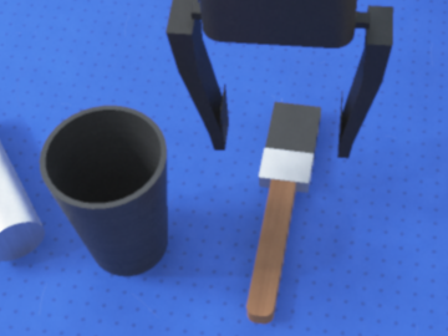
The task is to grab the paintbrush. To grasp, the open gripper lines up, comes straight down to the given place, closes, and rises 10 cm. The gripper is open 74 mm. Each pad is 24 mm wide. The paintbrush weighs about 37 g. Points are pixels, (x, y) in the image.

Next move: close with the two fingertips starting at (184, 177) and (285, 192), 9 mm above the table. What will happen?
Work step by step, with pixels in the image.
Way in: a finger hits the paintbrush at (289, 176).
Answer: A finger hits the paintbrush on the way in.
